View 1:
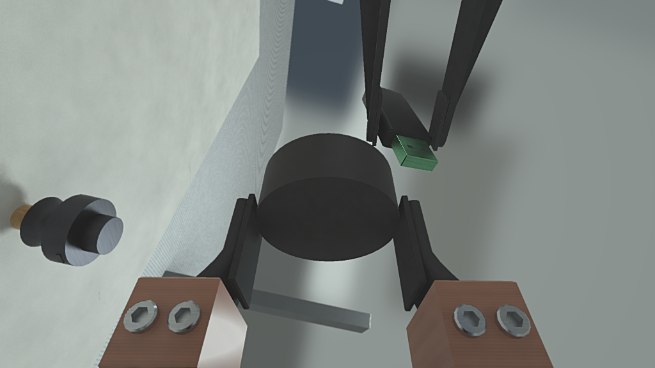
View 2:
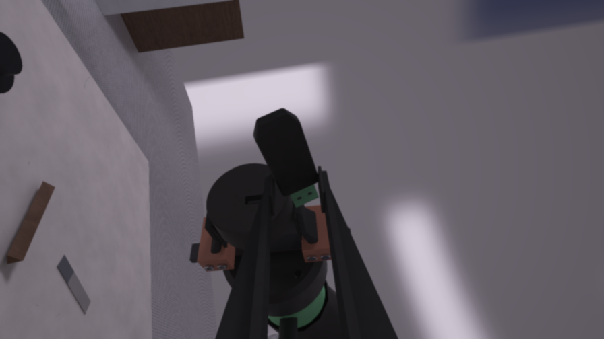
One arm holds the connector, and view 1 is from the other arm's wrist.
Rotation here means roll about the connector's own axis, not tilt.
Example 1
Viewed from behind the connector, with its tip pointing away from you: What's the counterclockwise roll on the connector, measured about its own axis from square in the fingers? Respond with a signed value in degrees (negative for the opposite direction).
17

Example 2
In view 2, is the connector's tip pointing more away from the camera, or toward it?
away

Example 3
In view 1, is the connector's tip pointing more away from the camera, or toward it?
toward
